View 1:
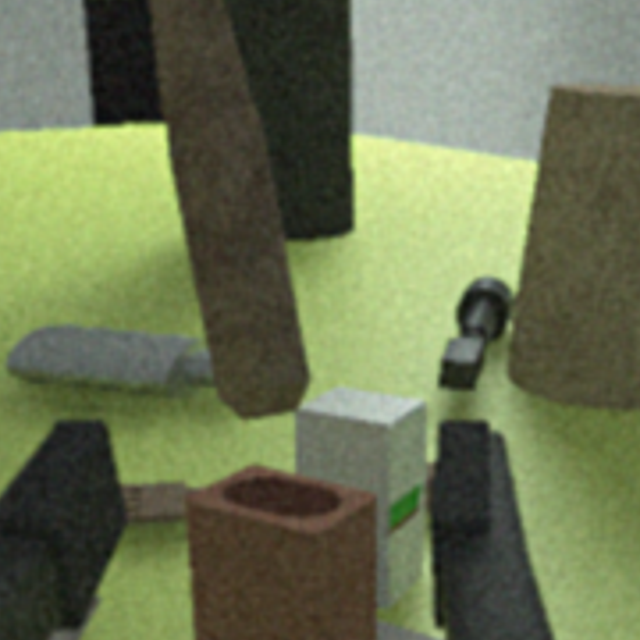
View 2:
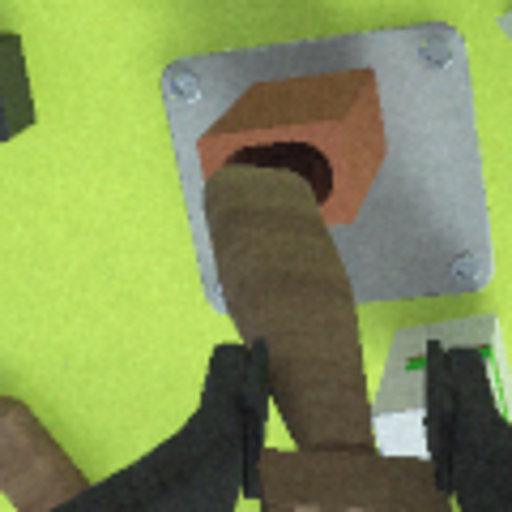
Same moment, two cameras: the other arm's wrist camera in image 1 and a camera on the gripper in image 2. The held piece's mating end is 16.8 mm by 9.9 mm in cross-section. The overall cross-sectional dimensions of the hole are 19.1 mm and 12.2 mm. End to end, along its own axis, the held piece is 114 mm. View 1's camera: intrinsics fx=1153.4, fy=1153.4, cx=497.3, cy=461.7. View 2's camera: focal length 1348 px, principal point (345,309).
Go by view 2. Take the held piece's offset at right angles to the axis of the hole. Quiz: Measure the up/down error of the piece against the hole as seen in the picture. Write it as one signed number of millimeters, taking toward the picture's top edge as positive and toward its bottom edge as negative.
+3 mm
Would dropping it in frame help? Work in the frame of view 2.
Yes
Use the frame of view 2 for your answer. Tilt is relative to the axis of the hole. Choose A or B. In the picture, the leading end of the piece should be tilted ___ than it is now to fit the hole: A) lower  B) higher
A
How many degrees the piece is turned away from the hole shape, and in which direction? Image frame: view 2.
19.6° clockwise
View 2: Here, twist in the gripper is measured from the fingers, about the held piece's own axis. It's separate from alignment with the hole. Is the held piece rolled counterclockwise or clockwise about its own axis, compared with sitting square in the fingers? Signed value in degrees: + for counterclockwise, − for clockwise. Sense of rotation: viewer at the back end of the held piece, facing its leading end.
-9.2
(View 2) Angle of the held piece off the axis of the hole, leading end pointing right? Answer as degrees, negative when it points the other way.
-19.1
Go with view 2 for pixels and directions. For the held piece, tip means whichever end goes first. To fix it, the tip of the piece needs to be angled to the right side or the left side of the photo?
It needs to be angled to the right side.
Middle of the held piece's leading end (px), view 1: (269,416)
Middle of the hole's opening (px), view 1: (282,496)
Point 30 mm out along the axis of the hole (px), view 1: (277,300)
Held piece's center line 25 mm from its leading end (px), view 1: (234,242)
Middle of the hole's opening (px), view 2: (275,180)
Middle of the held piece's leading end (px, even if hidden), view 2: (254,189)
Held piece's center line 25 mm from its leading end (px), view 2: (276,256)
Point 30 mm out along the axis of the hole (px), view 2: (232,240)
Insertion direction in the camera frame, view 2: [0.16, -0.37, 0.92]
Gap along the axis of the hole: 14 mm
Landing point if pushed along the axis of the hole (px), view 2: (272,165)
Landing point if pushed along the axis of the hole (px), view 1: (272,502)
